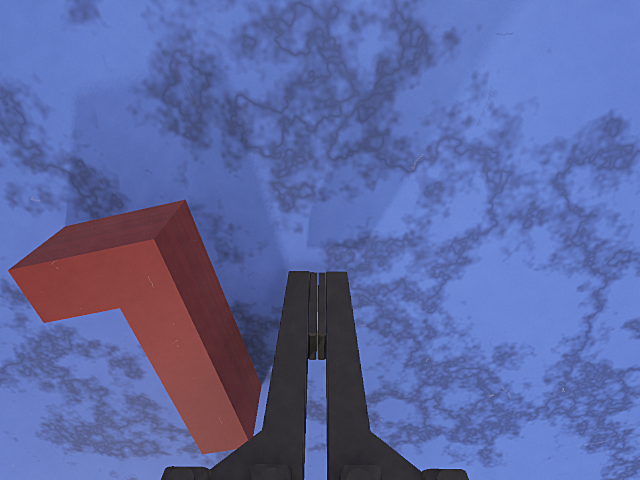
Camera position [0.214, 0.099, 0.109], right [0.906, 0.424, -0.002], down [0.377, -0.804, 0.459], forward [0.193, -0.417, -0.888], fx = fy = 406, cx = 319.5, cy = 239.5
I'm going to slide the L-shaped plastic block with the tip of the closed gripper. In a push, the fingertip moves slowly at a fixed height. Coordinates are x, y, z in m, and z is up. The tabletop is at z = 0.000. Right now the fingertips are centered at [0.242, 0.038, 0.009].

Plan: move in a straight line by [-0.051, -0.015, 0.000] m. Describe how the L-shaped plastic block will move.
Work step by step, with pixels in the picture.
The push goes from [317, 284] to [134, 261].
In the picture, it goes mostly left.
The center of mass is at [172, 319]. Projected to the push's height, it's at [176, 312].
The push's line passes above the center of mass.
Pushing left, above the center of mass, turns it counterclockwise.
Answer: It slides, and turns counterclockwise by about 30° (seen from above).

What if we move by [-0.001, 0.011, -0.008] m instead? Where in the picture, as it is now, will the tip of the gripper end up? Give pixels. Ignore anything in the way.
[331, 240]
